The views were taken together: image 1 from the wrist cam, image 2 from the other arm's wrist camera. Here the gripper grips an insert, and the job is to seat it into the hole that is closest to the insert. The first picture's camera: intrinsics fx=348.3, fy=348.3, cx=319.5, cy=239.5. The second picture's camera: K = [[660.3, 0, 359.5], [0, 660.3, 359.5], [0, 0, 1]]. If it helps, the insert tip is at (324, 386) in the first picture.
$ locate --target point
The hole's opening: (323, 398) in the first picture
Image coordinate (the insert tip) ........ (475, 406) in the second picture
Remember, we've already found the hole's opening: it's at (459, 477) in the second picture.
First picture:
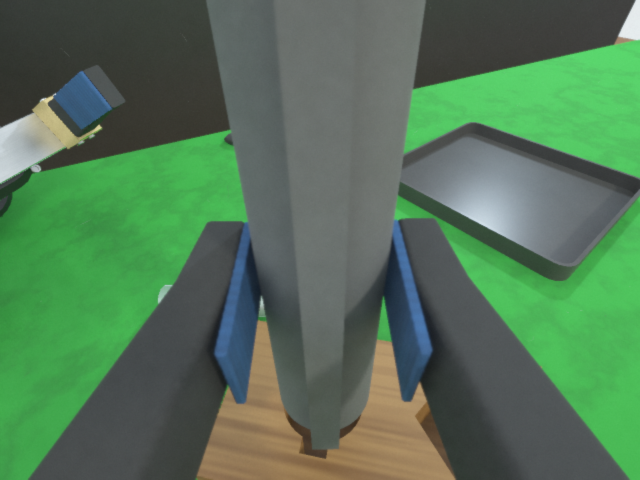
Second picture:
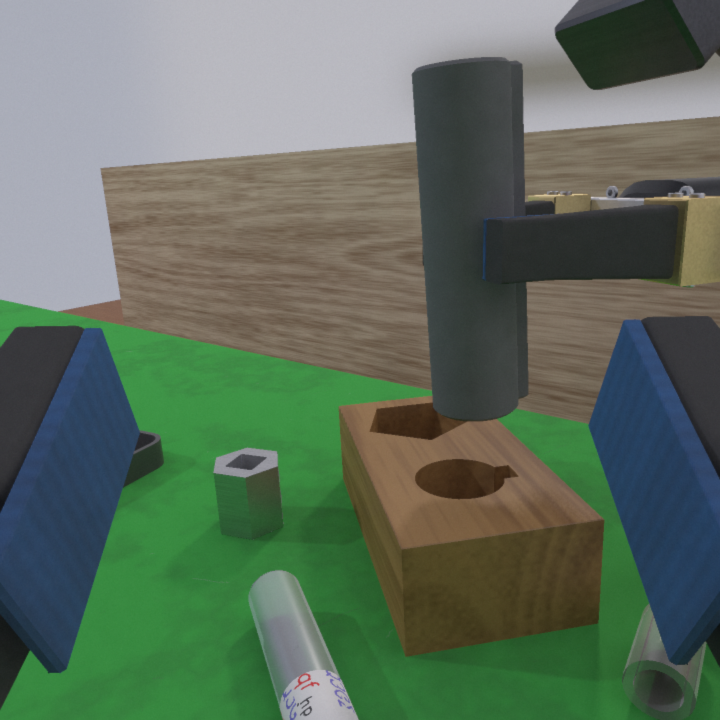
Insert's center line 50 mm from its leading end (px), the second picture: (469, 261)
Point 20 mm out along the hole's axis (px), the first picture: (322, 373)
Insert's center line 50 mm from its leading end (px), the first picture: (322, 277)
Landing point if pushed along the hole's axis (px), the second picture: (475, 473)
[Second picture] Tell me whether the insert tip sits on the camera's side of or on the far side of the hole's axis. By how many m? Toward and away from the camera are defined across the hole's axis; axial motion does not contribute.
Far side, 0.004 m
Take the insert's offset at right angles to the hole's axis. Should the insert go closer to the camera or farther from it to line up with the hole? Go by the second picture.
Closer
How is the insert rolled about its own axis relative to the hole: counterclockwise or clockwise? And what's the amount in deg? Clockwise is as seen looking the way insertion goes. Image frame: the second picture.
Counterclockwise, 11.5°
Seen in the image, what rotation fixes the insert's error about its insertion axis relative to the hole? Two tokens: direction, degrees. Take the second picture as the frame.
clockwise 11.5
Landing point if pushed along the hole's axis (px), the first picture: (325, 417)
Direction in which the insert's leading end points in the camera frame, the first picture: [0.02, 0.77, 0.64]
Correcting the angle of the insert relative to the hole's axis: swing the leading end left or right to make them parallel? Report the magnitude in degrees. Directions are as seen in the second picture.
Left, 2.1°
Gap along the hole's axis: 0.025 m
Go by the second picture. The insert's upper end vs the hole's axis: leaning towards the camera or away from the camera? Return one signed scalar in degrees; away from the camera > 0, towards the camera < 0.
-1.5
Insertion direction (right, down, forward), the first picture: [0.02, 0.74, 0.67]
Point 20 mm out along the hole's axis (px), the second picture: (458, 424)
